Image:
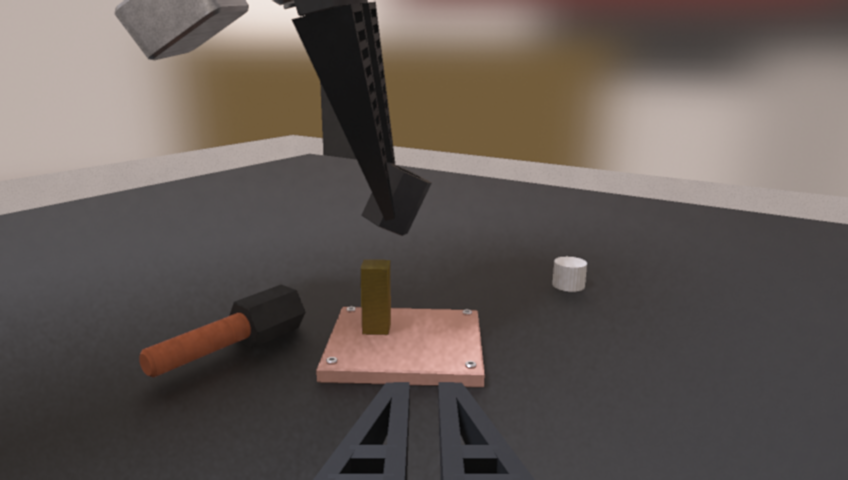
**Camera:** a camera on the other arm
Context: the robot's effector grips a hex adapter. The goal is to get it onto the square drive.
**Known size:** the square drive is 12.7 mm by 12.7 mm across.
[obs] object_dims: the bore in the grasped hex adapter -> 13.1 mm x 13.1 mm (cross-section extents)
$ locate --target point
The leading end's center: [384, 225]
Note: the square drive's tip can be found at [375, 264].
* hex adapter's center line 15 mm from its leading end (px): [397, 197]
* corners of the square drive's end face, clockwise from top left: [363, 259], [390, 259], [387, 269], [359, 268]
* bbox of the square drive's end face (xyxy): [359, 259, 390, 269]
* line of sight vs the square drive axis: 70°
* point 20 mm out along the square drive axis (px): [374, 222]
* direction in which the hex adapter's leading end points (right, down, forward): [-0.43, 0.89, 0.15]
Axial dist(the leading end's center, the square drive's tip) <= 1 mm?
no
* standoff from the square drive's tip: 14 mm
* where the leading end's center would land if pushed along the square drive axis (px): [385, 251]
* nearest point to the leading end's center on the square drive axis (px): [375, 236]
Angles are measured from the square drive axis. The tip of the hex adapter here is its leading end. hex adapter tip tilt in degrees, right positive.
-25
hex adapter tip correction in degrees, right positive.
25
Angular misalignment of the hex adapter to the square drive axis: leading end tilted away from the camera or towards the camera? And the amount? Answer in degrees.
6° towards
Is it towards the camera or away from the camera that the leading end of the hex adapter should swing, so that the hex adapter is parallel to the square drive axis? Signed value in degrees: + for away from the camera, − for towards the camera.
6
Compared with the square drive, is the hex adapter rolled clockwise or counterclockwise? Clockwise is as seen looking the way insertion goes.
counterclockwise
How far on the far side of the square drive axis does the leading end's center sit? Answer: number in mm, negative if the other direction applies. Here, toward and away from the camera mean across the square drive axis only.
18
